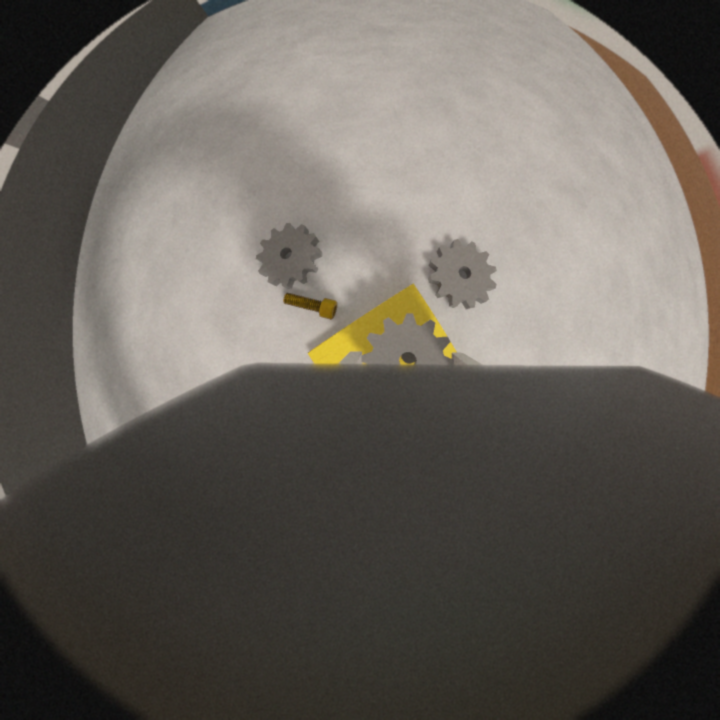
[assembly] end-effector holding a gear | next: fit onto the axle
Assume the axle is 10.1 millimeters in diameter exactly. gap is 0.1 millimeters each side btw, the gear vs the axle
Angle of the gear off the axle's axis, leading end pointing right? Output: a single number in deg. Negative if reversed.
3

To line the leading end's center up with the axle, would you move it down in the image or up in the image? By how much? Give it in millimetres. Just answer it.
1.4 mm up

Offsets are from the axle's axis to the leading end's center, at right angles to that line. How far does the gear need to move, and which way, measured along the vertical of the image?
1.4 mm toward the top

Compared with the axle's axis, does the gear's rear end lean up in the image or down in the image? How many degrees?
0 degrees
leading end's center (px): x=407, y=359
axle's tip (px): x=409, y=356
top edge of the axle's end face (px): x=409, y=348
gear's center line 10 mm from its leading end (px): x=407, y=360
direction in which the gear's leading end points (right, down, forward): [0.14, -0.08, 0.99]
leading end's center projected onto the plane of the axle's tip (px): x=406, y=358
